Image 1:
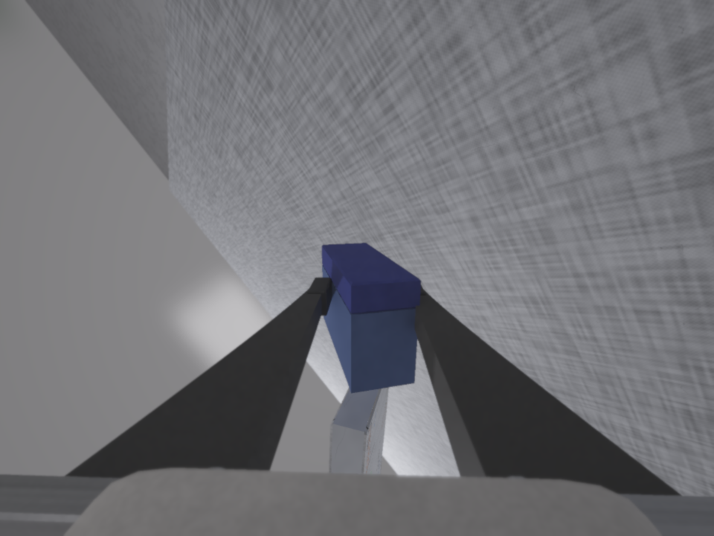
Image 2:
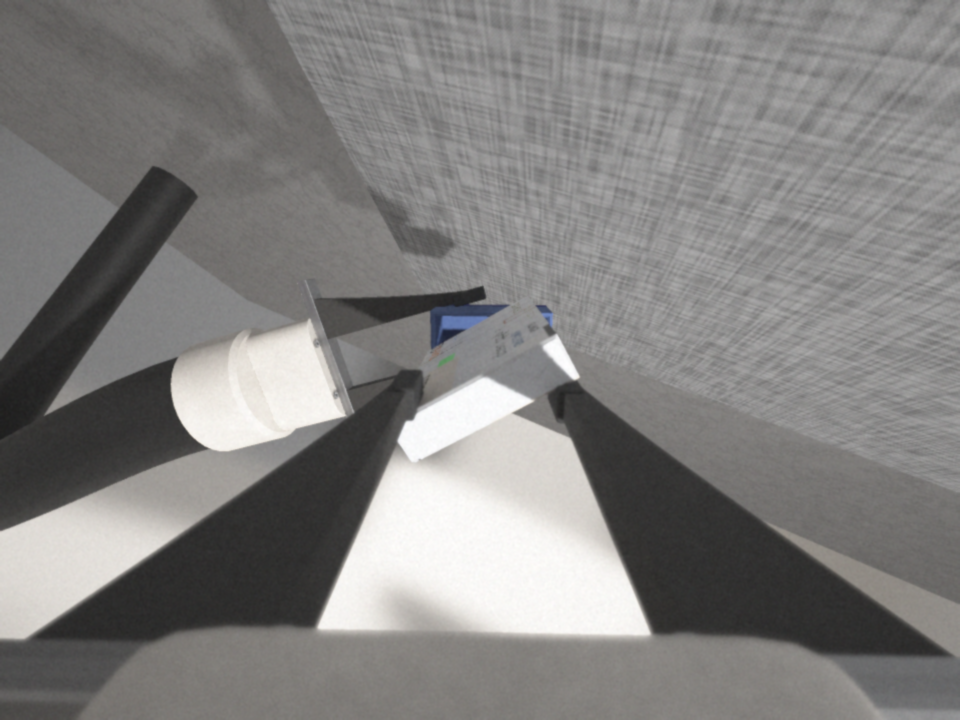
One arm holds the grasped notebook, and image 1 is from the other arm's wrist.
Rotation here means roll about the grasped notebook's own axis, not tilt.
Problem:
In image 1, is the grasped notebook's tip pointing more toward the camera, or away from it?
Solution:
toward

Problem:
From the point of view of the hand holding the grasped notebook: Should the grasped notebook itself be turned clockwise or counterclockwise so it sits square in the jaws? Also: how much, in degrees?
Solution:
clockwise, 30°
